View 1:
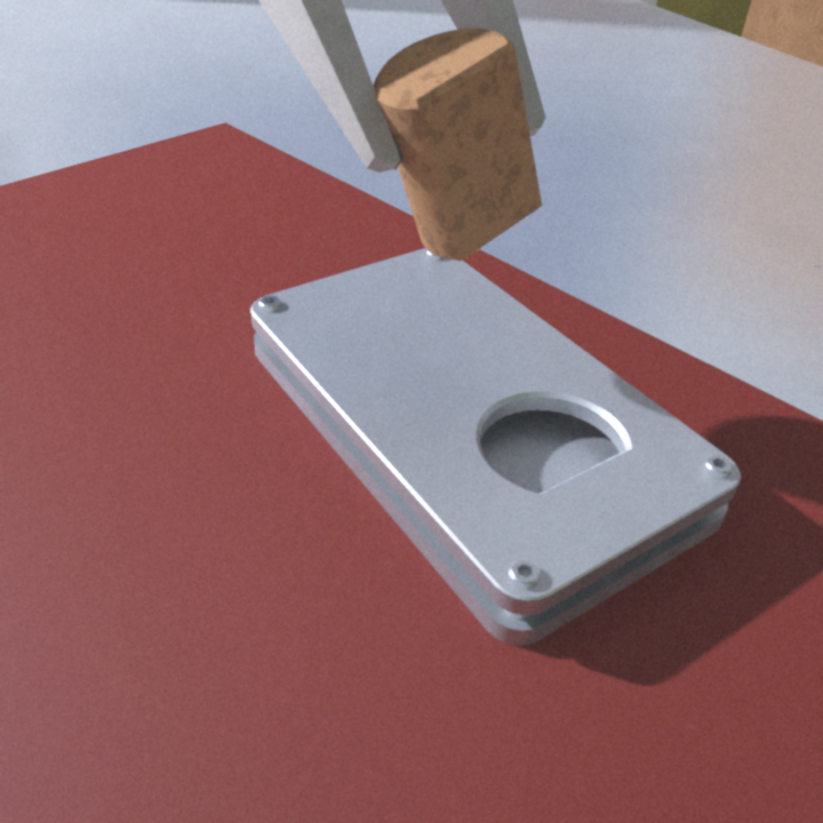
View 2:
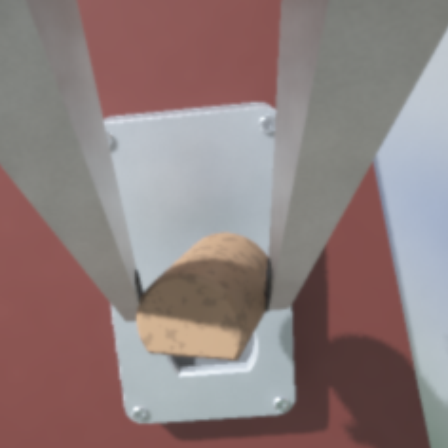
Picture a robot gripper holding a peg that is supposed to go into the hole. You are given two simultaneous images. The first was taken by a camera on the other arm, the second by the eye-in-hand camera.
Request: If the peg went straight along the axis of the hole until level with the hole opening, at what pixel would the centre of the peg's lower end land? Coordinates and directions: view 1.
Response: (469, 339)
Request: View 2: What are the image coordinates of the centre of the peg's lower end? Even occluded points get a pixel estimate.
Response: (229, 277)
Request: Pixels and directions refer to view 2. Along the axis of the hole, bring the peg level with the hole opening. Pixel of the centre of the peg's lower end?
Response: (222, 243)
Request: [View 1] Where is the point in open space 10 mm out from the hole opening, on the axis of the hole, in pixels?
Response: (560, 405)
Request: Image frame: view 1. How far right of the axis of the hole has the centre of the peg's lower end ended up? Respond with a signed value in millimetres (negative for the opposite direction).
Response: -22.9
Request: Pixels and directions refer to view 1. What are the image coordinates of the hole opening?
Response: (553, 440)
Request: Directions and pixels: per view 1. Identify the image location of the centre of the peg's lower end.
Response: (481, 223)
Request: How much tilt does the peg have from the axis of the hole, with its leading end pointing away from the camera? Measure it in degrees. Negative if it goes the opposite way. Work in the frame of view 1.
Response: +11
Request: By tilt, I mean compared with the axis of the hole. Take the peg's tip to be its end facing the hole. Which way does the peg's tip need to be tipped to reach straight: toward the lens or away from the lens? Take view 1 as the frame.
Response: Toward the lens, by 11°.
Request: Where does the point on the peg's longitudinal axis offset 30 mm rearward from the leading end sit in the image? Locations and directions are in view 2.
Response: (198, 316)
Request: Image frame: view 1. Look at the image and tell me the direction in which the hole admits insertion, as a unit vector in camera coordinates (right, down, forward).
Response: [-0.04, 0.76, 0.65]
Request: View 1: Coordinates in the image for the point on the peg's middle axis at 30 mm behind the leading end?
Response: (451, 101)
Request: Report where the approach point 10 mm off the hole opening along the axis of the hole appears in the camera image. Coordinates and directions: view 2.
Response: (213, 361)
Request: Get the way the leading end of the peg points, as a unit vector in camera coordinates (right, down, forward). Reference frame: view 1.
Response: [0.26, 0.64, 0.72]
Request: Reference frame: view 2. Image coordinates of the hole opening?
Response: (211, 347)
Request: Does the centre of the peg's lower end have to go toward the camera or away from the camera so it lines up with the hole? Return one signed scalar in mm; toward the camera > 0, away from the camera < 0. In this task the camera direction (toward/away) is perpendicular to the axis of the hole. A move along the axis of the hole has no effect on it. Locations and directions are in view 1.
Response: +33.2
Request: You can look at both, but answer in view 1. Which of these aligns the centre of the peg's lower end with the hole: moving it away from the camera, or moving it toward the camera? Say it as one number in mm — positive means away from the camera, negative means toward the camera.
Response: -33.2
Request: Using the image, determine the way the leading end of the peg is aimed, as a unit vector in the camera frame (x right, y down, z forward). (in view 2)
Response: [0.36, -0.28, 0.89]
